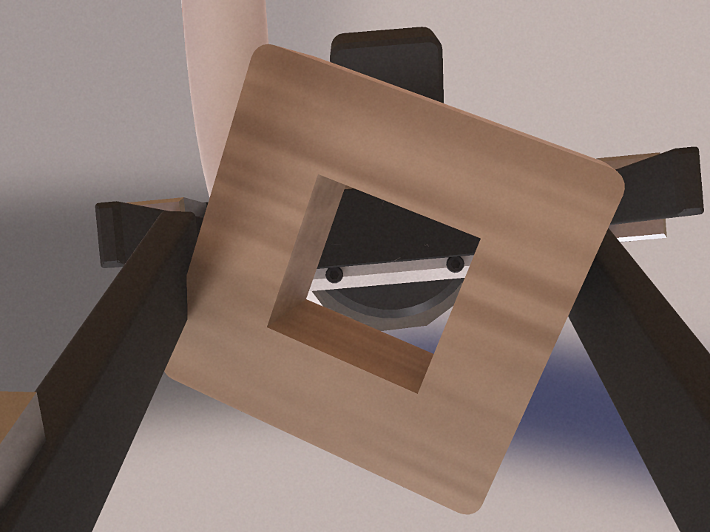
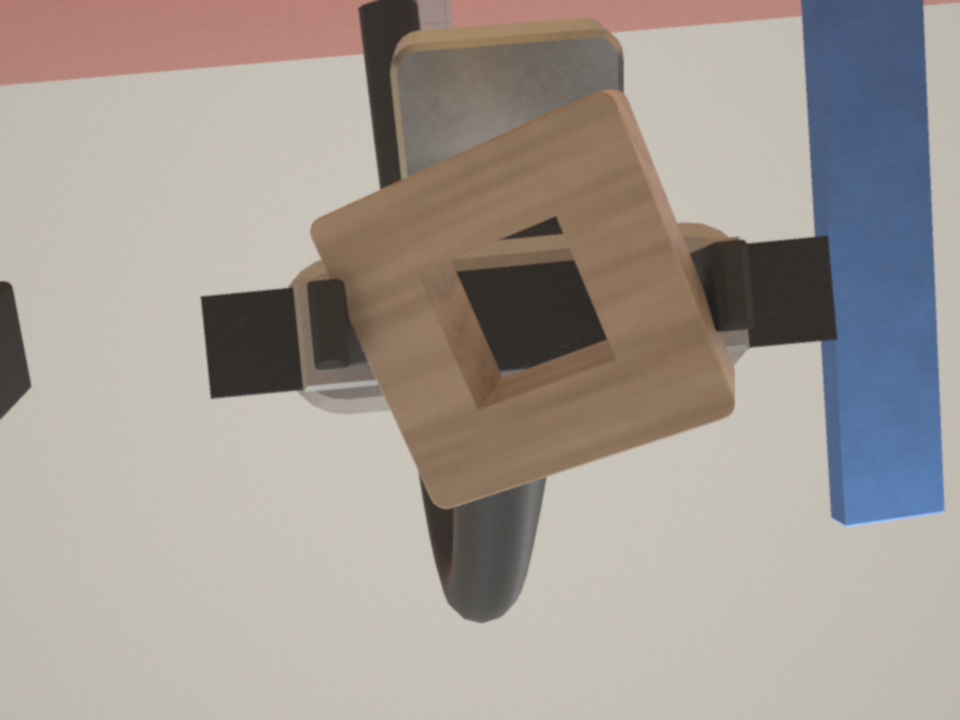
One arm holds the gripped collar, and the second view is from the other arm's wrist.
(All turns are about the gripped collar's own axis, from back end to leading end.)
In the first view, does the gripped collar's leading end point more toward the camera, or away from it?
away

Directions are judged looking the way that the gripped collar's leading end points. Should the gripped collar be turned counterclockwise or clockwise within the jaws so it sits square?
counterclockwise

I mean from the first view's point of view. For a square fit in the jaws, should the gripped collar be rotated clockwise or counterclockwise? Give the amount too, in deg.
counterclockwise, 18.5°
